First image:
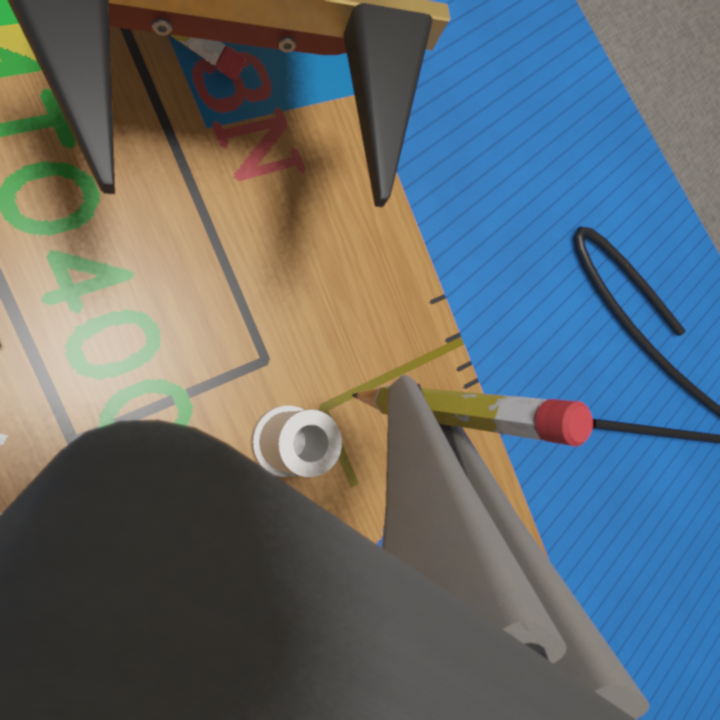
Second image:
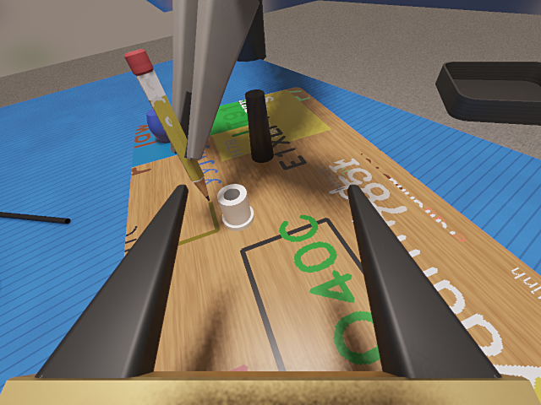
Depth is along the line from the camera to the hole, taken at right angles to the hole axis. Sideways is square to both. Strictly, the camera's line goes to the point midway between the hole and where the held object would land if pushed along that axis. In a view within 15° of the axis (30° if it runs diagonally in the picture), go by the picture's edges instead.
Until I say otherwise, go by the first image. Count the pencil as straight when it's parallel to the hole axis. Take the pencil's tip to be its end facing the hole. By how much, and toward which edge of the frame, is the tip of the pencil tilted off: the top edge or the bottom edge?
6° toward the top edge
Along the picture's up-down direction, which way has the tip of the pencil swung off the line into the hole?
Upward
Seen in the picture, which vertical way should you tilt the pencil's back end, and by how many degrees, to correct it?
Up, 6°
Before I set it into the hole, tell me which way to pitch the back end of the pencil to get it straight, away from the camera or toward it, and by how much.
Toward the camera by 8°
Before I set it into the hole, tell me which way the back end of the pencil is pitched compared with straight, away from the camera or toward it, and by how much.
Away from the camera by 8°
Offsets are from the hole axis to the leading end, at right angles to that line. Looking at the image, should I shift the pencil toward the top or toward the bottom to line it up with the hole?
Shift it toward the bottom of the image.
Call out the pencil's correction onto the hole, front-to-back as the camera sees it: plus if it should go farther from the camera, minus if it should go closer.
-11 mm
